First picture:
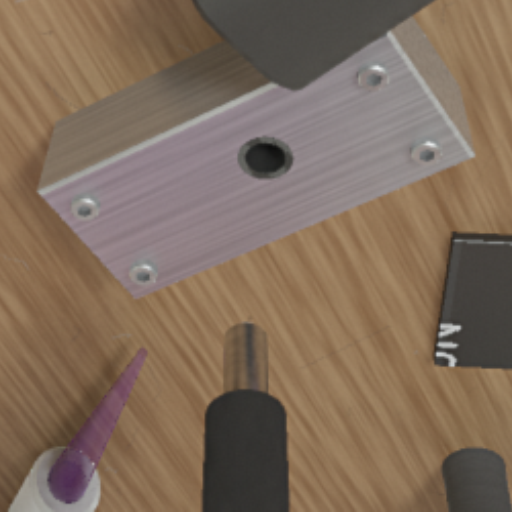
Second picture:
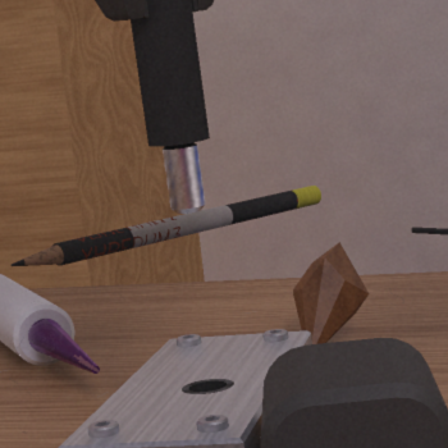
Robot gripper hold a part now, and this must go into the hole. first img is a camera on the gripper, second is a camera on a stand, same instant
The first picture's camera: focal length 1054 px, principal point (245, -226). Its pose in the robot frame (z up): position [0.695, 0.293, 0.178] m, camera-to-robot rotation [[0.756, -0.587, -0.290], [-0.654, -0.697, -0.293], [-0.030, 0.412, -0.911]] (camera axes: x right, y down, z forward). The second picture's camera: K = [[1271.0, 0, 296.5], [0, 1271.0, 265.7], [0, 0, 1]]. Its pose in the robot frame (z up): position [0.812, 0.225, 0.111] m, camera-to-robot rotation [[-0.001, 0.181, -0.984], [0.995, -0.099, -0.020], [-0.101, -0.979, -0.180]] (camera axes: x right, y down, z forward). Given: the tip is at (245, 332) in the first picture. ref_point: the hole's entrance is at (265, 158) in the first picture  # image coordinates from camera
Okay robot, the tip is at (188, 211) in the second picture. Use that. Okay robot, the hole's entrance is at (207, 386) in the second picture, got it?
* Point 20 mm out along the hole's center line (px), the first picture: (263, 270)
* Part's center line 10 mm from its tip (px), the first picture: (245, 408)
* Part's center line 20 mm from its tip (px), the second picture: (171, 83)
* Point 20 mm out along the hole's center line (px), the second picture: (193, 262)
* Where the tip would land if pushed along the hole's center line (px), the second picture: (208, 381)
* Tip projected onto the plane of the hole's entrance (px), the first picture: (251, 167)
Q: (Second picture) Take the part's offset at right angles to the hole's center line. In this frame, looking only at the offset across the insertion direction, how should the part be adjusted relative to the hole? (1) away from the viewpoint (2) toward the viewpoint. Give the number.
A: 2
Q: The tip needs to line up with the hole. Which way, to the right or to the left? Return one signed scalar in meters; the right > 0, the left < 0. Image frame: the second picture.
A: -0.0003
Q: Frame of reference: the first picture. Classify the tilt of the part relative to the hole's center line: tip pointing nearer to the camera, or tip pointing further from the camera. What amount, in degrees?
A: 0°
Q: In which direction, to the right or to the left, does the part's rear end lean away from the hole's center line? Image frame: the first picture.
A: Right
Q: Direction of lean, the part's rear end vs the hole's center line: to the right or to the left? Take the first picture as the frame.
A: Right
